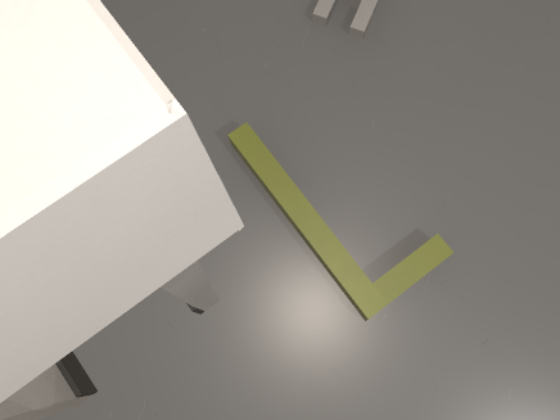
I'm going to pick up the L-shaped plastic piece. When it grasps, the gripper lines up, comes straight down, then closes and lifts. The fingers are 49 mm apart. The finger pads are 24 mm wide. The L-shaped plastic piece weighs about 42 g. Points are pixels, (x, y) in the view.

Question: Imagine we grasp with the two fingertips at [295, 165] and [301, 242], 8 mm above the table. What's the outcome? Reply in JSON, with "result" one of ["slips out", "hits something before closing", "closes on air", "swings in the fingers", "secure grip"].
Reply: {"result": "hits something before closing"}
